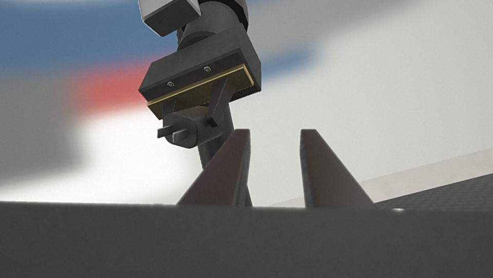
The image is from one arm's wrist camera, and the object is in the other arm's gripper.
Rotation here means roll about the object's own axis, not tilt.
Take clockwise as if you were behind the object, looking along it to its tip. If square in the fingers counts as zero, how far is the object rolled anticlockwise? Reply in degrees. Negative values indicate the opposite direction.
+28
